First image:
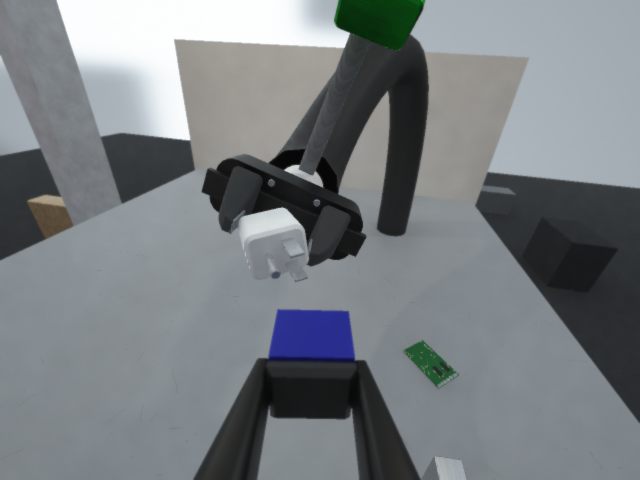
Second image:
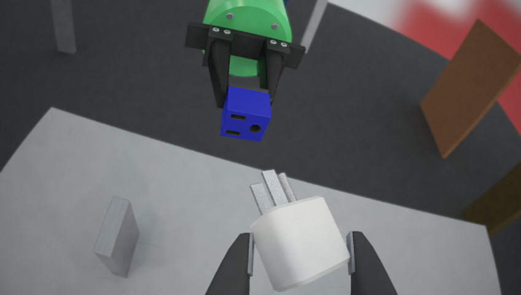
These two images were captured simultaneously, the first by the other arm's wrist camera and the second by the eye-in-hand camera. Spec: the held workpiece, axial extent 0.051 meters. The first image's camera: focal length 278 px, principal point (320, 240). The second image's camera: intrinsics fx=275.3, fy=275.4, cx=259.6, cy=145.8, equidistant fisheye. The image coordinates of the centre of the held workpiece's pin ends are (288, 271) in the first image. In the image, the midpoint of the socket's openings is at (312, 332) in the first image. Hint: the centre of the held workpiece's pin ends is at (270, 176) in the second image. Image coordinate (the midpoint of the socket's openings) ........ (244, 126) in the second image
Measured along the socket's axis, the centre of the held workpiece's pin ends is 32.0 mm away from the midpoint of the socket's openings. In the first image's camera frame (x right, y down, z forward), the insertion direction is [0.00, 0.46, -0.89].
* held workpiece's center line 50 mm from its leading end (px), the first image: (266, 231)
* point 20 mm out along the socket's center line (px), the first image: (313, 295)
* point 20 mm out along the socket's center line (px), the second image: (244, 156)
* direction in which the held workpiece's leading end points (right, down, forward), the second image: [-0.36, -0.82, 0.44]
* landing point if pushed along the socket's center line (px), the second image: (266, 125)
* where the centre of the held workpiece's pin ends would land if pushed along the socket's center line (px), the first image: (279, 323)

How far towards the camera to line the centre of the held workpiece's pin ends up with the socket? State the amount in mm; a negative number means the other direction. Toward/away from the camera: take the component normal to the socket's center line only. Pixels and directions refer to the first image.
-3.0

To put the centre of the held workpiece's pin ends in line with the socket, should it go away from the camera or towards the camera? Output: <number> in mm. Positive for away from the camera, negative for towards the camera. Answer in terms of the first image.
3.0

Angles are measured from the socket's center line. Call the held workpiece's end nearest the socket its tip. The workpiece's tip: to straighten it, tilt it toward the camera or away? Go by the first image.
Away, by 6°.

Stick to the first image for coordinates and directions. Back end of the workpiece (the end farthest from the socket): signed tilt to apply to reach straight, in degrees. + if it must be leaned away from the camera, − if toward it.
-6°

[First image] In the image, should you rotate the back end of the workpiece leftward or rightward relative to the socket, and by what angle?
Rightward, 21°

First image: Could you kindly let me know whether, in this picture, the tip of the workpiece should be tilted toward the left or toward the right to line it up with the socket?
The tip should be tilted toward the left.

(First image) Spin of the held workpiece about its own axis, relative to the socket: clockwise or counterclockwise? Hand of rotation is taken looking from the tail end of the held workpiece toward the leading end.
clockwise

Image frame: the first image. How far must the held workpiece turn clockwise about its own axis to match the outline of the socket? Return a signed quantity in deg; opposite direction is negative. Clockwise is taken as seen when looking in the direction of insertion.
-8
